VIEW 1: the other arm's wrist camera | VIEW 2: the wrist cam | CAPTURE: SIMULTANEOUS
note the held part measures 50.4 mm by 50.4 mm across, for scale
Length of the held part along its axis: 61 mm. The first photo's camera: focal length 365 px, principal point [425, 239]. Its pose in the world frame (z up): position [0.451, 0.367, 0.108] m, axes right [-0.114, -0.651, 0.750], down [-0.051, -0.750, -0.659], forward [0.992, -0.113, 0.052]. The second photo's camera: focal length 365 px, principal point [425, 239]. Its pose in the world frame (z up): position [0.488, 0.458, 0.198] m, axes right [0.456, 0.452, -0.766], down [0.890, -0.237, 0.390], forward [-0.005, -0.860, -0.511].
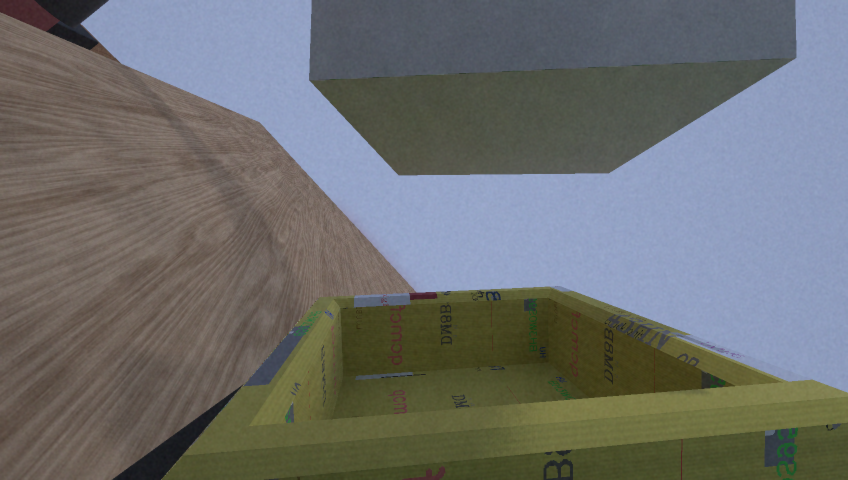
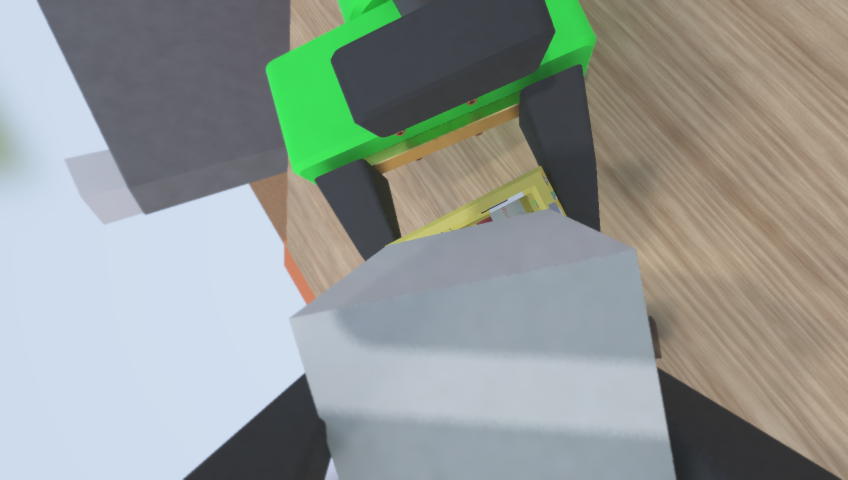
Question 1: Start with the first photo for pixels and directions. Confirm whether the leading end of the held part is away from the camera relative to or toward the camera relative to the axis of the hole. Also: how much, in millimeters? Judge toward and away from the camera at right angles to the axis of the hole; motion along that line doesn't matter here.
Toward, 1.1 mm
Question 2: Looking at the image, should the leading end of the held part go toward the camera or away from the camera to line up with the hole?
Away
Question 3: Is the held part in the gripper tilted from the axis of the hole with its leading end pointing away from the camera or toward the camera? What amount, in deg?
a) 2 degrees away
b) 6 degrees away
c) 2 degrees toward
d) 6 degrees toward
d
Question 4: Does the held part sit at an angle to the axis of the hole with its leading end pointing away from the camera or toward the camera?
Toward
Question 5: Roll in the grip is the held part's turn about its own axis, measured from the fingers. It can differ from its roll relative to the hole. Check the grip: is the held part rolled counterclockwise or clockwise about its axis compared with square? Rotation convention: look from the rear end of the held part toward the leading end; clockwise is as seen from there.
Counterclockwise
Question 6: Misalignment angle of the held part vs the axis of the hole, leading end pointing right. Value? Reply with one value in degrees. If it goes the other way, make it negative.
-2
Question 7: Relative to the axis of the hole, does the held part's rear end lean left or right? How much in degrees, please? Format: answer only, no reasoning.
Right, 2 degrees
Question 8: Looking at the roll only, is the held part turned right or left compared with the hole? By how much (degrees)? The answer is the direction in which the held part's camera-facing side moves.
Left, 14 degrees
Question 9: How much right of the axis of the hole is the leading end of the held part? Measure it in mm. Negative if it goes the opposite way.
7.1
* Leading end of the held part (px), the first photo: [509, 142]
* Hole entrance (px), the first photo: [472, 324]
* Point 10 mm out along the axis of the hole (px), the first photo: [471, 271]
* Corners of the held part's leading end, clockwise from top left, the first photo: [308, 80], [796, 58], [609, 173], [398, 175]
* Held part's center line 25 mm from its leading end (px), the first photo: [510, 4]
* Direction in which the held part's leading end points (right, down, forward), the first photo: [-0.02, 1.00, -0.04]
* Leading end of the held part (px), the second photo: [483, 305]
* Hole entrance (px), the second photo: [499, 285]
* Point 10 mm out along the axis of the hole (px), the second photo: [501, 290]
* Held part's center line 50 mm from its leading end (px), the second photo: [485, 400]
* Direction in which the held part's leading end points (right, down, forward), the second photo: [0.15, -0.17, 0.97]
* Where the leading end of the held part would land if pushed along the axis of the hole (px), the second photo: [481, 285]
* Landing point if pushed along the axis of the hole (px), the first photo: [511, 327]
